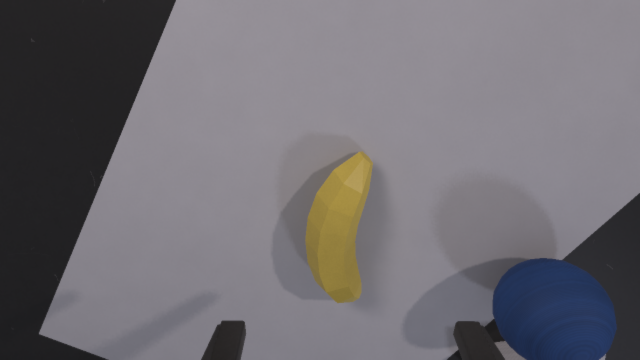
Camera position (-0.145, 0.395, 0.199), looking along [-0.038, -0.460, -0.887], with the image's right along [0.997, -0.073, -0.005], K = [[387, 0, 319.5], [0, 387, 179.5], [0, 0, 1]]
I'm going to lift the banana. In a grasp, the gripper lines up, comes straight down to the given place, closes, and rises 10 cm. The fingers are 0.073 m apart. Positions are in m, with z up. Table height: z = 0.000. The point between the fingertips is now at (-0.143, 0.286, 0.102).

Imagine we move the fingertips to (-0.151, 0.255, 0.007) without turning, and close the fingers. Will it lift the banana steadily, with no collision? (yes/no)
yes

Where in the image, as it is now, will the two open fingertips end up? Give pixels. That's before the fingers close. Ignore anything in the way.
(268, 238) and (389, 238)

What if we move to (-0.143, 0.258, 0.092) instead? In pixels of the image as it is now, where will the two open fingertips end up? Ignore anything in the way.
(261, 355) and (440, 356)
